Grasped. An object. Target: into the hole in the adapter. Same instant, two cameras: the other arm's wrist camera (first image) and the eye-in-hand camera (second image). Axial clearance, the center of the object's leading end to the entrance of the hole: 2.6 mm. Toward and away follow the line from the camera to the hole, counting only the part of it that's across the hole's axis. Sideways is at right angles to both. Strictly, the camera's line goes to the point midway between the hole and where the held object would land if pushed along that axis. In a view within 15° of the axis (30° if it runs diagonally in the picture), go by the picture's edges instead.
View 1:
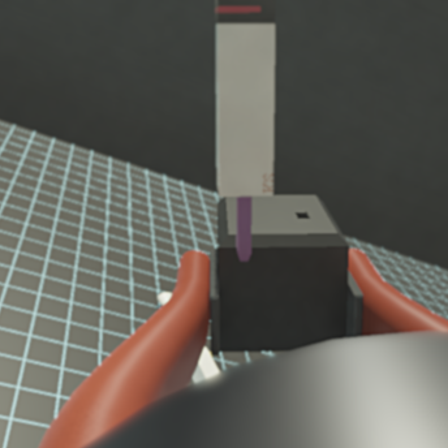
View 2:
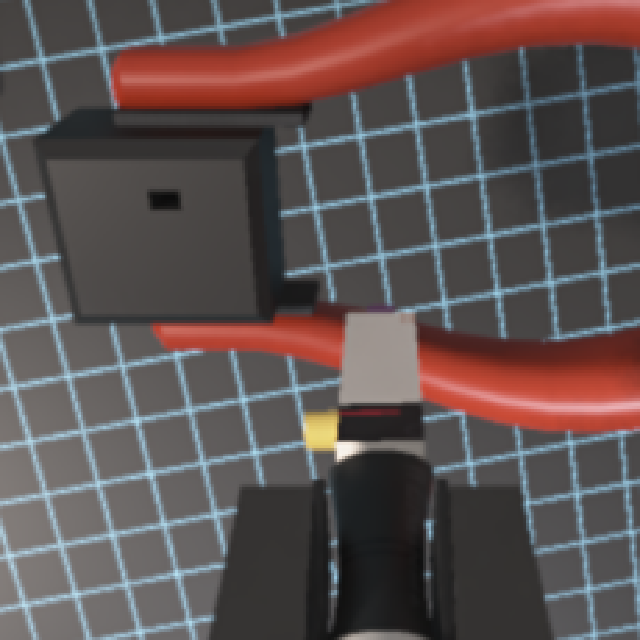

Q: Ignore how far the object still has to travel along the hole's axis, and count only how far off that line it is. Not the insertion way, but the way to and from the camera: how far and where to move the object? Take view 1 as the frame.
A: 31.8 mm farther from the camera
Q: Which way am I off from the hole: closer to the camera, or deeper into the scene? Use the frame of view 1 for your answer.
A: Closer to the camera.
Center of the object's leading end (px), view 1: [243, 258]
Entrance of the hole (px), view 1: [302, 215]
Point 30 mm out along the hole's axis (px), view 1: [305, 78]
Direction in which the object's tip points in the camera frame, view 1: [0.00, 0.98, 0.20]
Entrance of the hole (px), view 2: [165, 201]
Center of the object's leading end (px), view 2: [381, 309]
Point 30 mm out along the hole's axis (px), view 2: [113, 274]
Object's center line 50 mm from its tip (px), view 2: [381, 490]
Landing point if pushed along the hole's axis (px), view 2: [381, 302]
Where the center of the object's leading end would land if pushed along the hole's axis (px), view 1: [243, 272]
